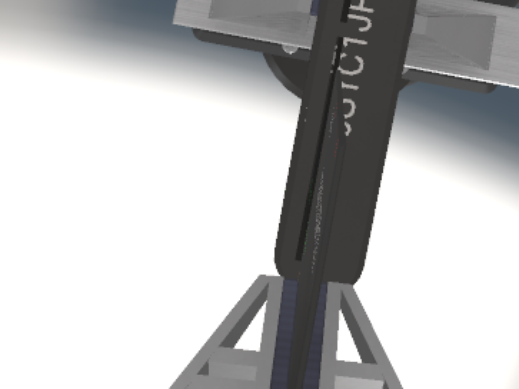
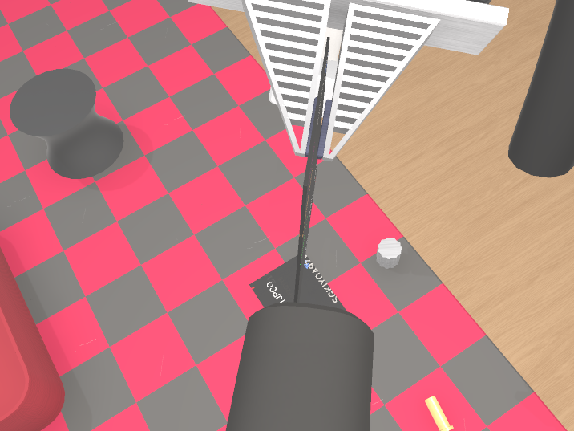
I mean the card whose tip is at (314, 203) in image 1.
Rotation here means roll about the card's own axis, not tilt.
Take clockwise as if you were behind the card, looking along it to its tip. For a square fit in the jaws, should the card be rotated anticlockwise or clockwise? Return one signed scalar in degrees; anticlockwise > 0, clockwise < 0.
4
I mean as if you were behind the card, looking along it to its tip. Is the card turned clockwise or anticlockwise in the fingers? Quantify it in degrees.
4° clockwise
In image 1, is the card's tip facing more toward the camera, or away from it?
Away
